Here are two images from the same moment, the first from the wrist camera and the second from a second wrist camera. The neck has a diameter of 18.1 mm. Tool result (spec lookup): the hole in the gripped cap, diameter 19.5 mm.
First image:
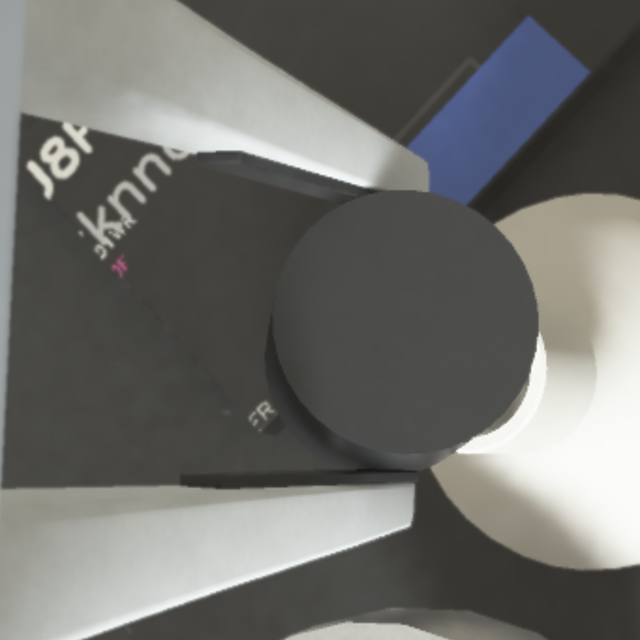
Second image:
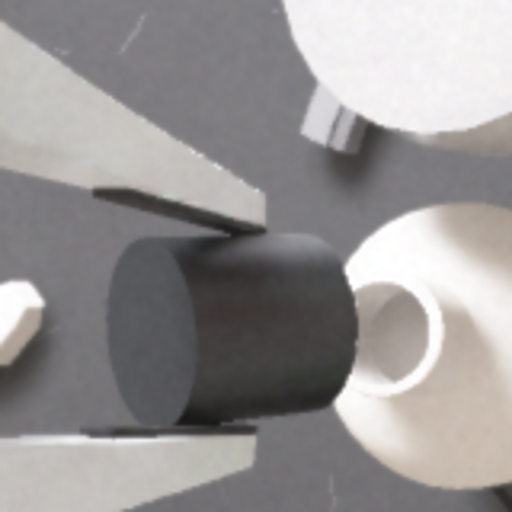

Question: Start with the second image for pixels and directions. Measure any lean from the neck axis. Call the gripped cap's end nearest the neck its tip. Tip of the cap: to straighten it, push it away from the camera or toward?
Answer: Away

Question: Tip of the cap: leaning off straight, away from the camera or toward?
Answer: Toward

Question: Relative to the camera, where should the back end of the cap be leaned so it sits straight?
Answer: Toward the camera

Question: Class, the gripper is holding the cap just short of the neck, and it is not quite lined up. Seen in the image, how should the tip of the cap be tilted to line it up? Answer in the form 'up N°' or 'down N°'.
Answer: down 11°

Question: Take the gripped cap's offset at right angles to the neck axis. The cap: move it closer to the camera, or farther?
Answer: Closer

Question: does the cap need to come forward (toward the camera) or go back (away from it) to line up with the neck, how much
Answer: forward, 1 mm

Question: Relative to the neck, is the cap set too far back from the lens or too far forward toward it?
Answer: Too far back from the lens, 1 mm.
